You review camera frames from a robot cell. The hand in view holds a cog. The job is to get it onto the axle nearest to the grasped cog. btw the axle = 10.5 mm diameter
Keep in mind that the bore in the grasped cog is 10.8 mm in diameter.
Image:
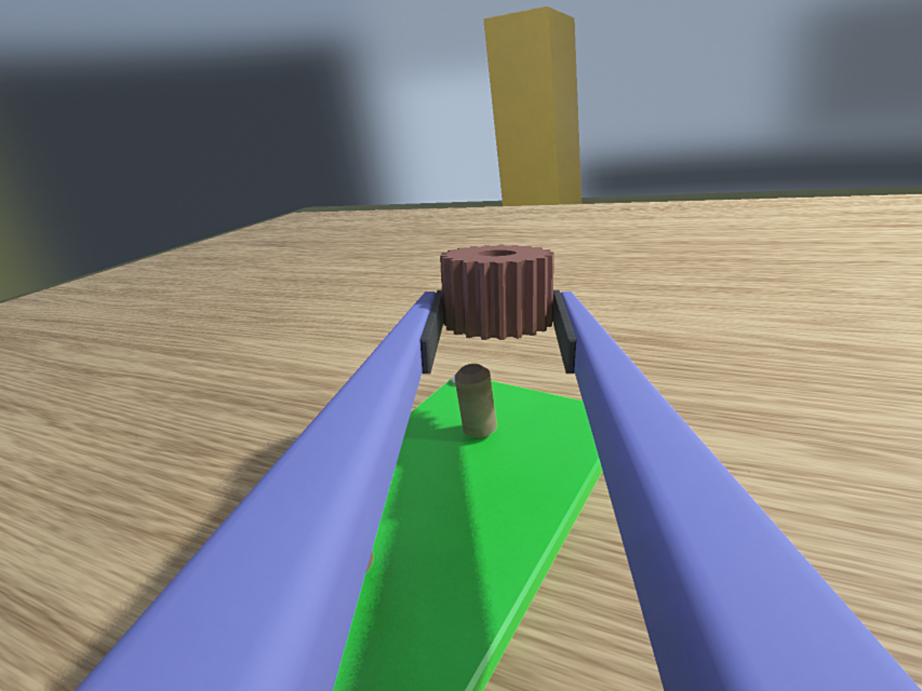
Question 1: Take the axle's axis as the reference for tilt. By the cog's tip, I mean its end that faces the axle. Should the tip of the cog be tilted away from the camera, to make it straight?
Yes
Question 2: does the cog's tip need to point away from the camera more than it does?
yes
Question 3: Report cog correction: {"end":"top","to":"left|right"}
{"end":"top","to":"left"}
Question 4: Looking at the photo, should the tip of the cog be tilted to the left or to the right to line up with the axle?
To the right.
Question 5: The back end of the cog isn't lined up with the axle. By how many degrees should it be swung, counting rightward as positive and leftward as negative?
-6°
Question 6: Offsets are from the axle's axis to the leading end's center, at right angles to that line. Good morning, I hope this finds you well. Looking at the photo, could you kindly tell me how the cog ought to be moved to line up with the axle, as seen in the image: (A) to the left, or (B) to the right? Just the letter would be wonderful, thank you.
A
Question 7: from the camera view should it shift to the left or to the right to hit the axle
to the left
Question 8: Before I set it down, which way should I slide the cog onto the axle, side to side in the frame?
Left
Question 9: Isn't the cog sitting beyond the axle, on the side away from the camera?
Yes
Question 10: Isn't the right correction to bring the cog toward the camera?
Yes
